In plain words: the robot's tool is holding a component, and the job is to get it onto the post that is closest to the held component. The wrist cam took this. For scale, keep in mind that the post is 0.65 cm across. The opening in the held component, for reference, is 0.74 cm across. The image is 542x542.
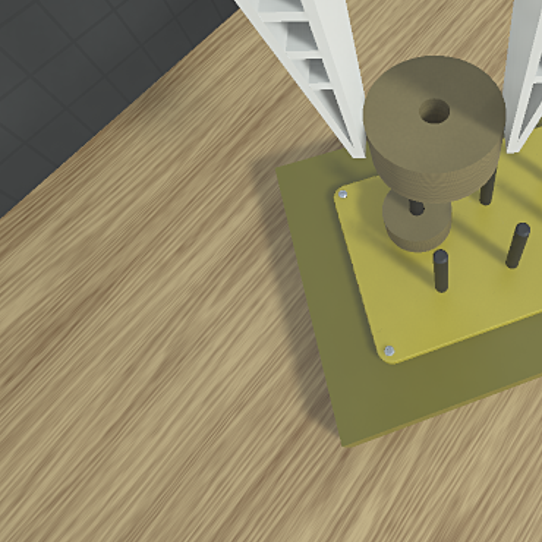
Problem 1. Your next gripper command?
It's lined up and straight, so slide it straight on.
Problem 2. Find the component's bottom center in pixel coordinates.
(435, 146)
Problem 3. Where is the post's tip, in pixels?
(440, 255)
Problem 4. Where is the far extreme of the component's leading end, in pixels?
(433, 94)
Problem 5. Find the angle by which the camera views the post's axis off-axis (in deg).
20 degrees
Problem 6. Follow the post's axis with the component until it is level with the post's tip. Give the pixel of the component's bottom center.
(440, 256)
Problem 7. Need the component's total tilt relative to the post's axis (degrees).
0 degrees
